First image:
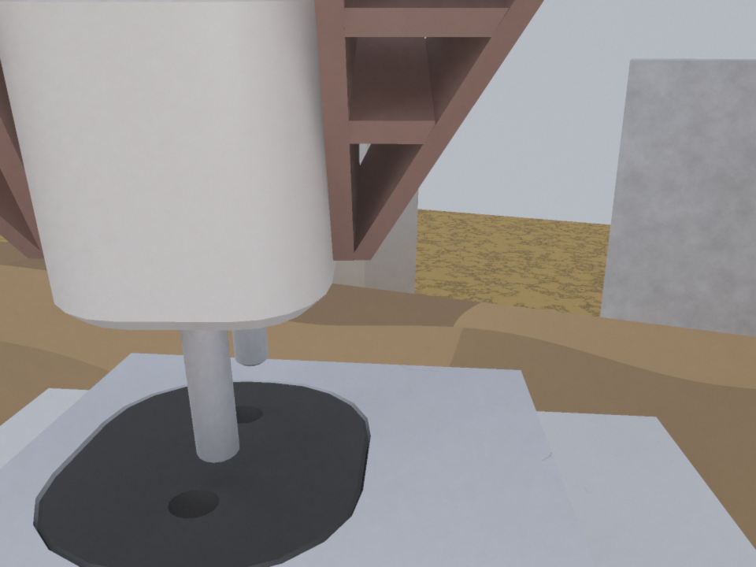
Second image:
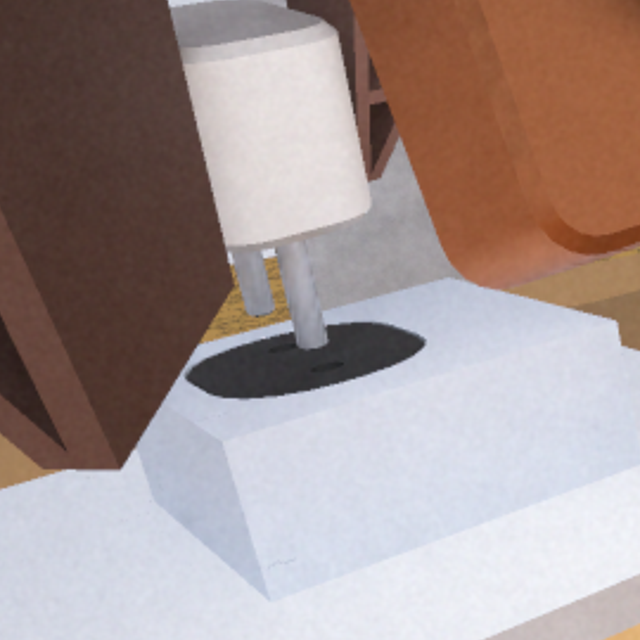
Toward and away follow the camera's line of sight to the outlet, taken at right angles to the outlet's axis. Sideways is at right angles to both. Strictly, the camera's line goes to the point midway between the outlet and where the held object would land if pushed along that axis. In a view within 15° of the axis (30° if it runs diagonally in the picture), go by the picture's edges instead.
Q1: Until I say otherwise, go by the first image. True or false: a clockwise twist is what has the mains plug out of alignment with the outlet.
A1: False
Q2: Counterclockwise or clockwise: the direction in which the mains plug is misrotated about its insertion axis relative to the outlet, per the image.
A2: counterclockwise
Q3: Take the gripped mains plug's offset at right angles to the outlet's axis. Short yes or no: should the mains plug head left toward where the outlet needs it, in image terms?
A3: Yes
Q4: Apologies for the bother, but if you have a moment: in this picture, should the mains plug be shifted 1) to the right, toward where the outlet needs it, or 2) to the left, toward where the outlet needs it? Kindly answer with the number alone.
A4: 2
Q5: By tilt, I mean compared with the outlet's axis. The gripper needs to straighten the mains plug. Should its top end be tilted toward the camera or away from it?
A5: away
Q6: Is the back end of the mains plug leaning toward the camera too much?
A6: Yes
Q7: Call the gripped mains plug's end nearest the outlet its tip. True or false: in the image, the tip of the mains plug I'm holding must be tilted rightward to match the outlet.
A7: False
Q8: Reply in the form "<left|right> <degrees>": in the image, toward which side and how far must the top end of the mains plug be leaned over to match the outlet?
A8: right 3
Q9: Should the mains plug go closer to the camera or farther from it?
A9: Closer
